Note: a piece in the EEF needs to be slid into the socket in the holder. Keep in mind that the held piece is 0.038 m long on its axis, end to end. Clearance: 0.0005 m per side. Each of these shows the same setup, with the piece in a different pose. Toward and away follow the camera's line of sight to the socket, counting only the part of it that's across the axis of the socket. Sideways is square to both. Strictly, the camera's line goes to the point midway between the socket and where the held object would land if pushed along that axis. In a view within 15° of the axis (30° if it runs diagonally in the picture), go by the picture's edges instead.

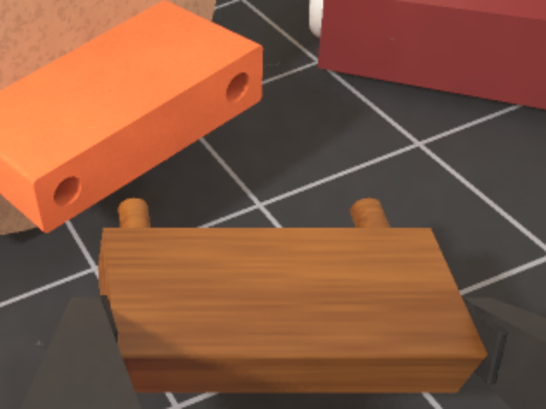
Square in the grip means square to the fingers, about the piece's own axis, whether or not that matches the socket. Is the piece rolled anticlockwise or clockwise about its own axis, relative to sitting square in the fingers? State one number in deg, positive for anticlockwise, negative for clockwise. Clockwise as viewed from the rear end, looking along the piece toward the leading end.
0
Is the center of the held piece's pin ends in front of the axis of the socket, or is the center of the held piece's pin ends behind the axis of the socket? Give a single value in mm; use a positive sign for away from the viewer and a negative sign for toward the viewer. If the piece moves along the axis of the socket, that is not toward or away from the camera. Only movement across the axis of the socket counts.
8
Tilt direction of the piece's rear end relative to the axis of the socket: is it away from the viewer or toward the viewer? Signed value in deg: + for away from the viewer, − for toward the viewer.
-20

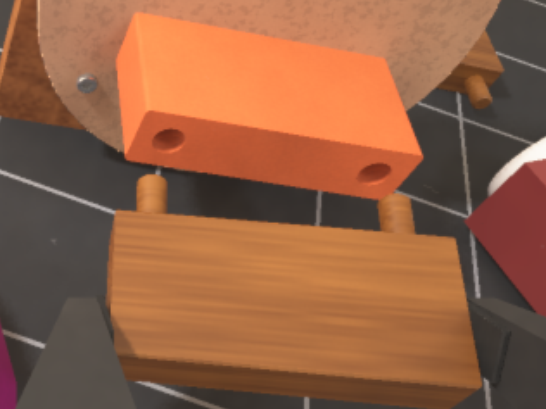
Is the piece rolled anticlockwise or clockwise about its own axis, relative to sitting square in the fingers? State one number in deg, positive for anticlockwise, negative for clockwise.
0
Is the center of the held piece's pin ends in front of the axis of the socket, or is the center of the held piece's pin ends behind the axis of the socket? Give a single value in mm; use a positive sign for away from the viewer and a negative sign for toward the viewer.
-6
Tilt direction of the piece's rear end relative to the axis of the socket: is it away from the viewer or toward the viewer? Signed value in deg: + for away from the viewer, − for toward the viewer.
5

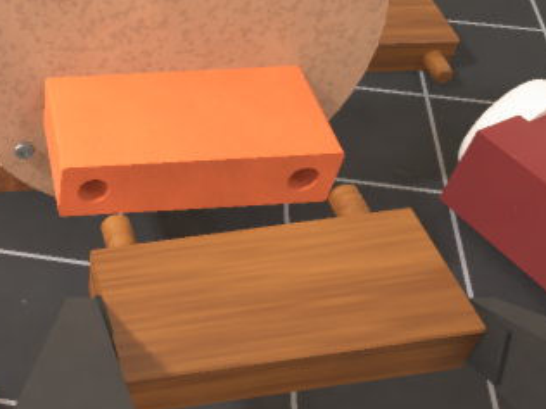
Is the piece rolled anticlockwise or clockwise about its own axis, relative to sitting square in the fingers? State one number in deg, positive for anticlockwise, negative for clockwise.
3
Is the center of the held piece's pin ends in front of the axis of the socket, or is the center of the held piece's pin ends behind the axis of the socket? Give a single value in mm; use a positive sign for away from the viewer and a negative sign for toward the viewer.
-6

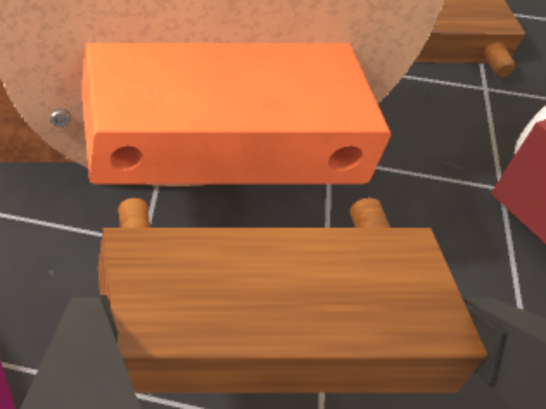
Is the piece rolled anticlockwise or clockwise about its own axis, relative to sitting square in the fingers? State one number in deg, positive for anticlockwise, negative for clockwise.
0
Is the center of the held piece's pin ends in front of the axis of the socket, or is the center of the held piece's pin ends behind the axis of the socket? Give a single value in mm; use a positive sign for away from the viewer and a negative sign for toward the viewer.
0
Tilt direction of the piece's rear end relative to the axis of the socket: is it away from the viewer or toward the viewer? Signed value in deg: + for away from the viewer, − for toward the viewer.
0
